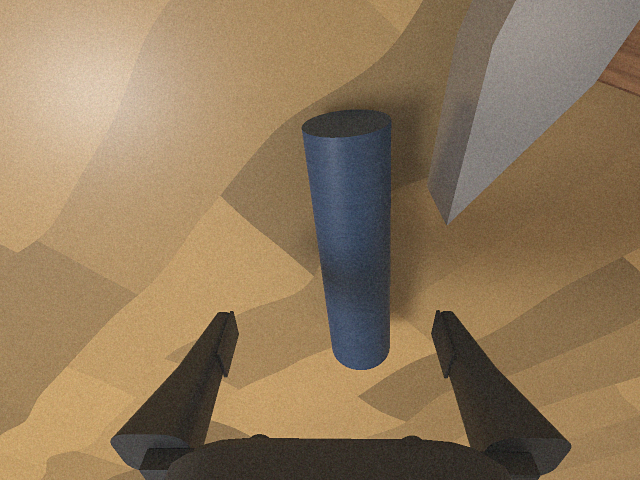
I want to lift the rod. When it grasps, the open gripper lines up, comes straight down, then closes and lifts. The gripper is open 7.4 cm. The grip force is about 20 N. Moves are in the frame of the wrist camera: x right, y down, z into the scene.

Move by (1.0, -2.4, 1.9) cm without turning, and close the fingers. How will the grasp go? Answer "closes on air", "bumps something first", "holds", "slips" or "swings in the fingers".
holds
